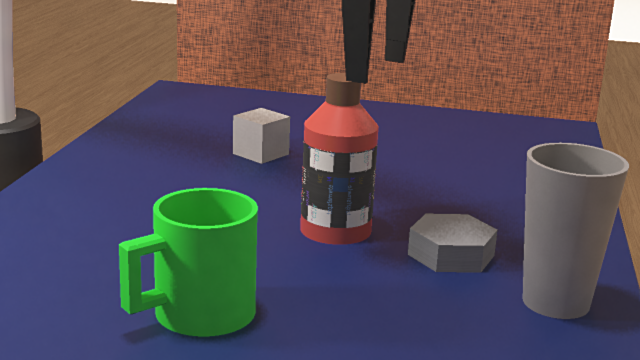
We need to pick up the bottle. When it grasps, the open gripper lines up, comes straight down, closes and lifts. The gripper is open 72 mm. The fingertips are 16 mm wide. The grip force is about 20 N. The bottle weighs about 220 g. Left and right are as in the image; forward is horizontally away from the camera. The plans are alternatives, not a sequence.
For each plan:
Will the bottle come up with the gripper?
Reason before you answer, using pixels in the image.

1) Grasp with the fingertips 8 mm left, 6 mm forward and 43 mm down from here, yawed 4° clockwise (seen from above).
Open fingertips: [342, 131] and [382, 109]
Their height above the table: 102 mm
Way in: clear.
The fingers overlap it by 32 mm from their tips.
They meet a corner or a slope.
That's too steep for friction to hold.
Answer: No

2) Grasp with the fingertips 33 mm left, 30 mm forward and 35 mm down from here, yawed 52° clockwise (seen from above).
Open fingertips: [288, 102] and [373, 100]
Their height above the table: 109 mm
Way in: clear.
The fingers overlap it by 25 mm from their tips.
They meet a corner or a slope.
That's too steep for friction to hold.
Answer: No

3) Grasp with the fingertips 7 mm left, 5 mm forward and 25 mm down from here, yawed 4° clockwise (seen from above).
Open fingertips: [343, 109] and [384, 89]
Their height above the table: 120 mm
Way in: clear.
The fingers overlap it by 15 mm from their tips.
They meet a corner or a slope.
That's too steep for friction to hold.
Answer: No

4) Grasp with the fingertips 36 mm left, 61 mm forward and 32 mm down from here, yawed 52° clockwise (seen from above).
Open fingertips: [287, 88] and [369, 86]
Their height above the table: 113 mm
Way in: clear.
Between the pads: nothing. They close 25 mm to the side of it.
Answer: No

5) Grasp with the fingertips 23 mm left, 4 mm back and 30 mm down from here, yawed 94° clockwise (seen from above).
Open fingertips: [306, 99] and [385, 115]
Their height above the table: 115 mm
Way in: clear.
The fingers overlap it by 20 mm from their tips.
They meet a corner or a slope.
That's too steep for friction to hold.
Answer: No

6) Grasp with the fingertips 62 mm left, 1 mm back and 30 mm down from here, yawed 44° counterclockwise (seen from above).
Open fingertips: [284, 92] and [310, 118]
Their height above the table: 114 mm
Way in: clear.
Between the pads: nothing. They close 18 mm to the side of it.
Answer: No
